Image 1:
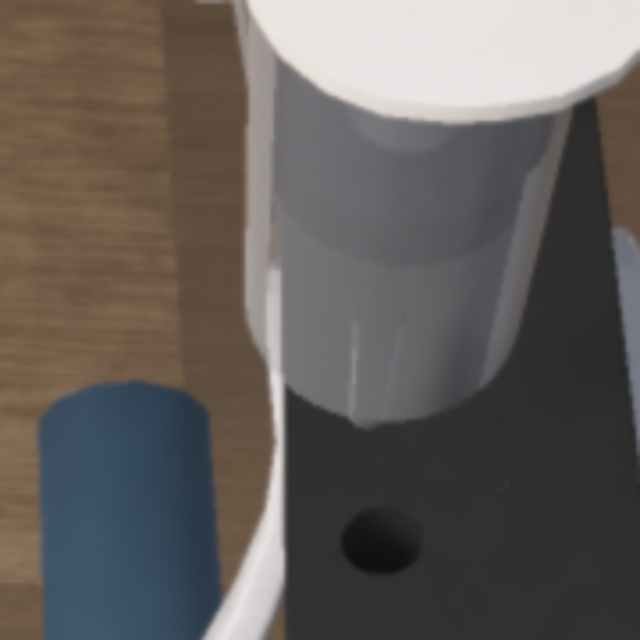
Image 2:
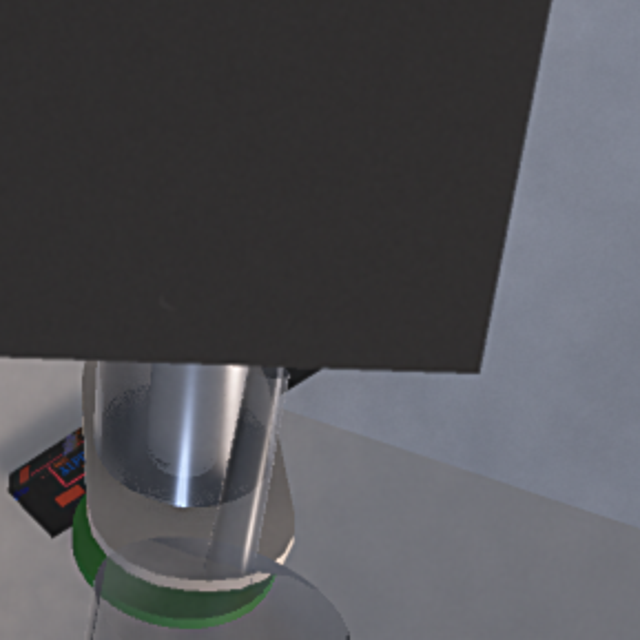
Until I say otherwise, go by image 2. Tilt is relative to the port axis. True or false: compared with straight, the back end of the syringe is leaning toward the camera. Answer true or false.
true
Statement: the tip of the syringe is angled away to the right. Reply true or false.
true
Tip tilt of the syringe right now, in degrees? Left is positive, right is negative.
-4.3°
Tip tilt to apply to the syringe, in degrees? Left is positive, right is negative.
+4.3°
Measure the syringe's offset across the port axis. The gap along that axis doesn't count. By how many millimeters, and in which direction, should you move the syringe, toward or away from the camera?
1.9 mm toward the camera
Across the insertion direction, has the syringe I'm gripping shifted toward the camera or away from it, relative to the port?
It has shifted away from the camera.
